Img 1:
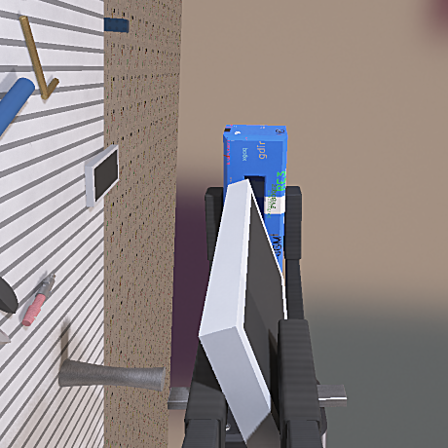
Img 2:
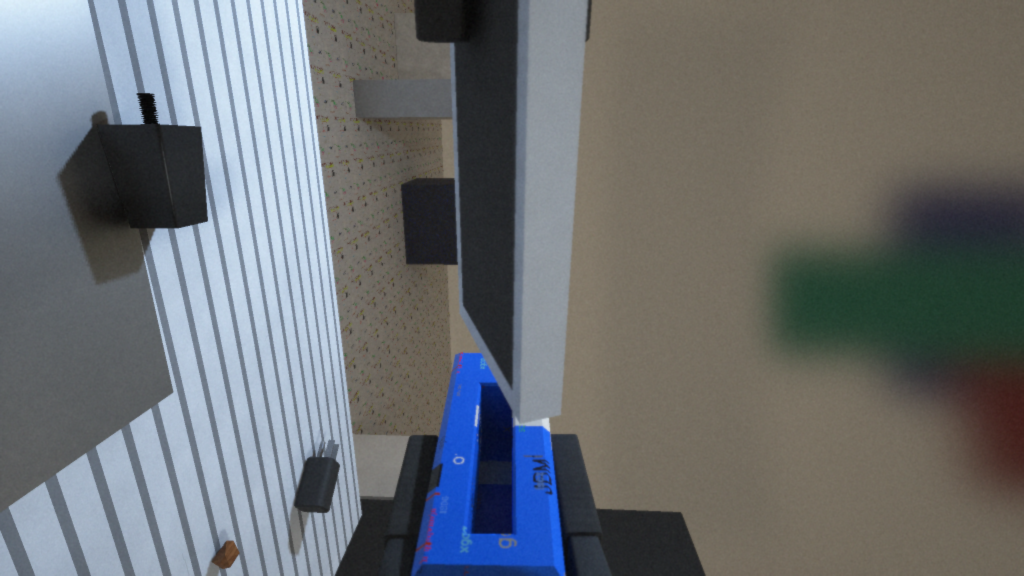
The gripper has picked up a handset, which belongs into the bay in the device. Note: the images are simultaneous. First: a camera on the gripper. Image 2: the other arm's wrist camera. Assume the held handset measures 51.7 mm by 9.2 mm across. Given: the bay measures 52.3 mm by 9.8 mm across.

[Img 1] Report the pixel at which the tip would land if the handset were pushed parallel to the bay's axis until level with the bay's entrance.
[257, 213]

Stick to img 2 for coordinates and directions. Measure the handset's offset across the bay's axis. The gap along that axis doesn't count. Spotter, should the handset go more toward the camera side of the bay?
Yes

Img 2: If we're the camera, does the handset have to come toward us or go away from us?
toward us

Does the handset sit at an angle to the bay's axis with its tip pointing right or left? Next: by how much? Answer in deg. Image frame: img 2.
0 degrees

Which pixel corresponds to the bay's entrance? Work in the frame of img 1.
[253, 226]

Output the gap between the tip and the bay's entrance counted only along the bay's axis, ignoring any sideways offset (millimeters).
22 mm

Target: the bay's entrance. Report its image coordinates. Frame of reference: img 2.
[493, 443]

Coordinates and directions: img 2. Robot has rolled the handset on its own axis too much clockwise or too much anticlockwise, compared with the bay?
anticlockwise

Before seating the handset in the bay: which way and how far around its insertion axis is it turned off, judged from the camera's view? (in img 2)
counterclockwise 19°

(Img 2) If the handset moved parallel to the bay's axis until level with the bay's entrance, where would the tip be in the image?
[501, 425]

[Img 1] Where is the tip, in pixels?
[257, 233]

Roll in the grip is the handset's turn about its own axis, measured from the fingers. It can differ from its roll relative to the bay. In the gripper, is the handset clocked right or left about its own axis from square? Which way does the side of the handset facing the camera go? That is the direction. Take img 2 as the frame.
right

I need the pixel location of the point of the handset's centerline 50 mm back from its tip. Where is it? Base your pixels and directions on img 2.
[502, 153]

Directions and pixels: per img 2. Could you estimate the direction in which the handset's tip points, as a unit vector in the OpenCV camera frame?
[0.00, 0.91, 0.41]

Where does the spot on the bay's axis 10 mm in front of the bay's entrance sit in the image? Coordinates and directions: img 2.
[493, 412]

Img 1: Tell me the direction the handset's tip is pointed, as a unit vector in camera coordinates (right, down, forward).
[-0.01, -0.31, 0.95]

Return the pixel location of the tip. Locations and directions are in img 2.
[501, 355]

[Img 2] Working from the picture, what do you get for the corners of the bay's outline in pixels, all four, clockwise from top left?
[480, 383], [512, 384], [513, 532], [466, 531]

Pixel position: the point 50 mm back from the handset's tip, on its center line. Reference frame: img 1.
[255, 298]

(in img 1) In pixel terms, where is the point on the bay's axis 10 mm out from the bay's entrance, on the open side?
[253, 235]
